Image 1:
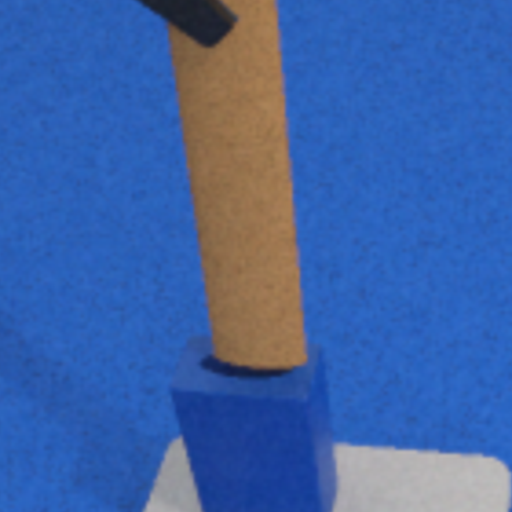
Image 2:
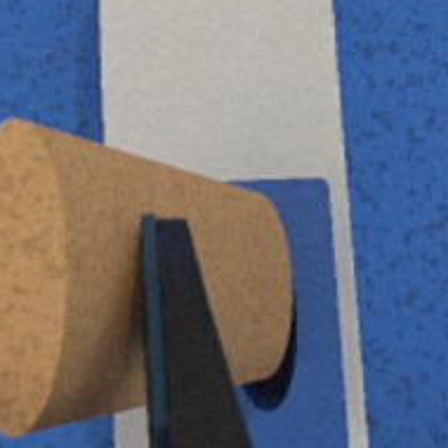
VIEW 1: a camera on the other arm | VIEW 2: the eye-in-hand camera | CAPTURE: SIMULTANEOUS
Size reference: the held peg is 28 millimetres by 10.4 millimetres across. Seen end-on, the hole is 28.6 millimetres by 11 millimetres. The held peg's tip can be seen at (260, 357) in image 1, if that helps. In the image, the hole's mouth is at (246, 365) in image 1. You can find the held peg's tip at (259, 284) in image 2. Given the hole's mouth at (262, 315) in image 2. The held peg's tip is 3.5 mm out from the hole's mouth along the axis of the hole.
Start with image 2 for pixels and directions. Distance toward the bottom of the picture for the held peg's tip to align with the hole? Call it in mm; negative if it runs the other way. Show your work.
Leading end at (259, 284), hole at (262, 315)
Gap along the axis ≈ 3.5 mm
Pushed straight in, it lands at (259, 284)
Its miss has a component of 30.9 px toward the top of the picture
Scale that way ≈ 6.62 px/mm
Offset = 30.9 / 6.62 = 4.7 mm
=> 4.7

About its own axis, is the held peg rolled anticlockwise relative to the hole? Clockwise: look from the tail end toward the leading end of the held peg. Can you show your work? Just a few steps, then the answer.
Across its leading end, its midline runs from (255, 195) to (262, 376)
Matched to the hole, that would run from (253, 195) to (264, 376)
So it's rolled about 2° clockwise
=> No

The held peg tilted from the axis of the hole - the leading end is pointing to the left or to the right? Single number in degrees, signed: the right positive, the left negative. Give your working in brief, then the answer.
Leading end at (259, 284)
50 mm back along its center line: (190, 281)
If it were straight, that would be at (255, 274)
The difference has a component of 65.8 px to the left
At about 7.67 px/mm, that's 65.8 / 7.67 = 8.6 mm
Its tail end leans asin(8.6 / 50) = 10° that way, so its leading end points to the right
=> 10

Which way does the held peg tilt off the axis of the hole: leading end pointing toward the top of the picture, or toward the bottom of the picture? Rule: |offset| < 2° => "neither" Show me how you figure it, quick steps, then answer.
Leading end at (259, 284)
50 mm back along its center line: (190, 281)
If it were straight, that would be at (255, 274)
The difference has a component of 6.1 px toward the bottom of the picture
At about 8.0 px/mm, that's 6.1 / 8.0 = 0.8 mm
Its tail end leans asin(0.8 / 50) = 1° that way, so its leading end points toward the top of the picture
=> neither
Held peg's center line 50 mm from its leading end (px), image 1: (242, 200)
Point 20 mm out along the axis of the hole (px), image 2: (261, 314)
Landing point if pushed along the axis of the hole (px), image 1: (261, 366)
